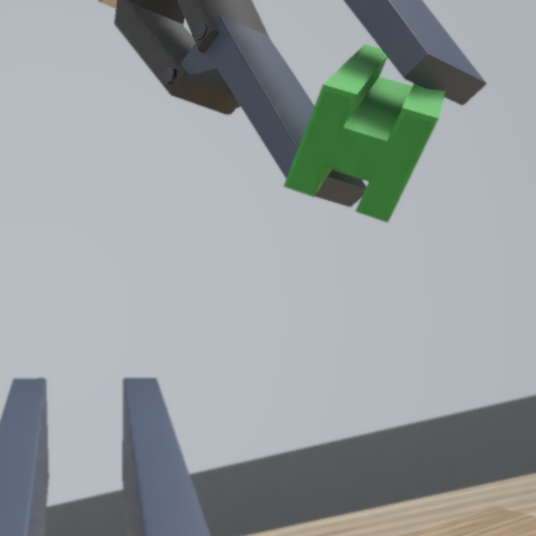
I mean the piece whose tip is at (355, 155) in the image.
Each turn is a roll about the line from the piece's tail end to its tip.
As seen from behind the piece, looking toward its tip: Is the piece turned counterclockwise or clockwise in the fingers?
clockwise
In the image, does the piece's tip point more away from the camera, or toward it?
toward
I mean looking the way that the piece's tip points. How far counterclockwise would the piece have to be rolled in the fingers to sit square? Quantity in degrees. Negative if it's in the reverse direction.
+22.7
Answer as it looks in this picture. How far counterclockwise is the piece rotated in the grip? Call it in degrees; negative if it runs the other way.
+22.7
